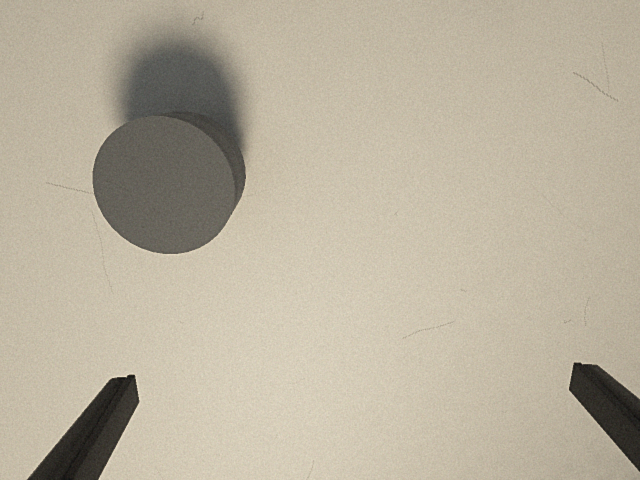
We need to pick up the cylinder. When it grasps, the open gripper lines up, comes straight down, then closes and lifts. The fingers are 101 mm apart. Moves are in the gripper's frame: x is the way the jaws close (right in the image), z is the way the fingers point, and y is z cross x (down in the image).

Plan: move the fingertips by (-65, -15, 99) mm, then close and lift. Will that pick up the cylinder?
Yes

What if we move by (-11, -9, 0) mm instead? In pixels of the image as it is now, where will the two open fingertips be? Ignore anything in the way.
(84, 356) and (529, 345)

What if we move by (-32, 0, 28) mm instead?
(60, 329) and (410, 321)
